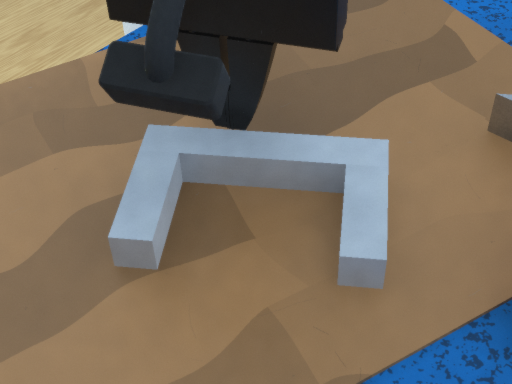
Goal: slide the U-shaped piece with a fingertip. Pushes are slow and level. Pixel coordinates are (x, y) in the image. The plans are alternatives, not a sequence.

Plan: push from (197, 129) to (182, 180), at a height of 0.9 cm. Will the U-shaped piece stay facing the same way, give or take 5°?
No

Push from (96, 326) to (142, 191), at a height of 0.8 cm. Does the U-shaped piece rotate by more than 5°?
Yes

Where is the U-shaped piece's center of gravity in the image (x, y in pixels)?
(259, 186)

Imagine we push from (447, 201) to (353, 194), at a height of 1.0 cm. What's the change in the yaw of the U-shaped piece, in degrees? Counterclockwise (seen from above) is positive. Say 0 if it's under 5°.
0

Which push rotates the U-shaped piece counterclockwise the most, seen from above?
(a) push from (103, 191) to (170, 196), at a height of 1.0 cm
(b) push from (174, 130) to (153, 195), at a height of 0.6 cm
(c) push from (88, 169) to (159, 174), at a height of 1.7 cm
(b)
